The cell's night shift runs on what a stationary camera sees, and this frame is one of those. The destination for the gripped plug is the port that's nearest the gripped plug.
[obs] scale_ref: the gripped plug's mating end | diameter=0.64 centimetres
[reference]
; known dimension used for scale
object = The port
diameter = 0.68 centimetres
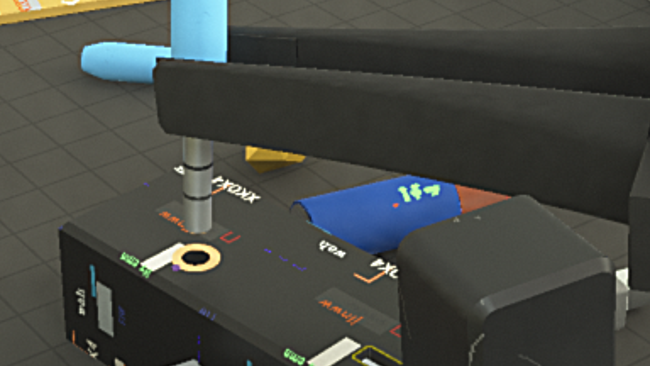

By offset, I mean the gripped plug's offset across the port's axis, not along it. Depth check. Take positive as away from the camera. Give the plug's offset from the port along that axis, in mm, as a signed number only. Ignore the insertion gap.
-1.7

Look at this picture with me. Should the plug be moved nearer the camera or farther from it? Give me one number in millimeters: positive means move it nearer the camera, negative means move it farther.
-1.7 mm

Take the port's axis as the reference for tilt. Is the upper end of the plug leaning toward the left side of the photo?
No

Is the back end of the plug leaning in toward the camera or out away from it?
away

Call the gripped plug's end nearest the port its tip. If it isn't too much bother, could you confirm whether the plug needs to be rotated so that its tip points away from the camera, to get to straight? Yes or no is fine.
Yes
